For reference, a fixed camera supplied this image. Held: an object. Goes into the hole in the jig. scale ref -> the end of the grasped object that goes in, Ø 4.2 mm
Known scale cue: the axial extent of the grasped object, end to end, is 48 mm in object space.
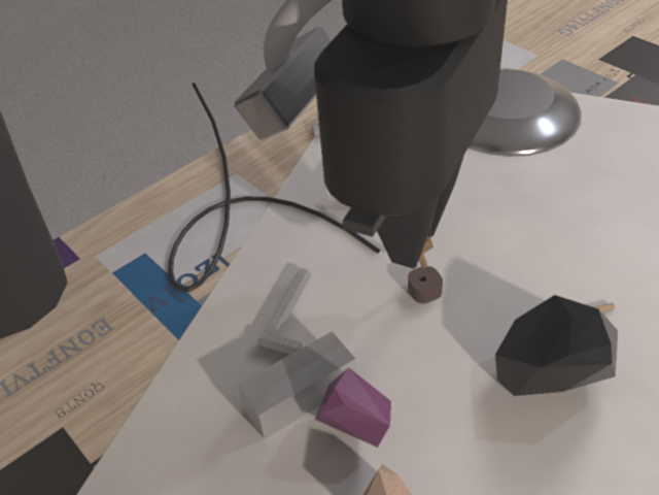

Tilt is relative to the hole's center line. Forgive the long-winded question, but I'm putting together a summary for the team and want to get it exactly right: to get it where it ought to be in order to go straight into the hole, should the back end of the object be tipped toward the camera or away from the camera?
Away
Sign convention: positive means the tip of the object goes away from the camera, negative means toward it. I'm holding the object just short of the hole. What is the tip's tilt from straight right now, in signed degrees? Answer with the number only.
26
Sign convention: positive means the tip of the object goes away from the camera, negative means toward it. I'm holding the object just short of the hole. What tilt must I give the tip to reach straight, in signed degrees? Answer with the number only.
-26
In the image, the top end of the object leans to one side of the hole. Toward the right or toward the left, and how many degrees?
Toward the left, 7°
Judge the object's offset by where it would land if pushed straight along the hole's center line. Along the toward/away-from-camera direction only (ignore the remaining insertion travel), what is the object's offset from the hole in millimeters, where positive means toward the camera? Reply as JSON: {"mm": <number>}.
{"mm": -2.0}
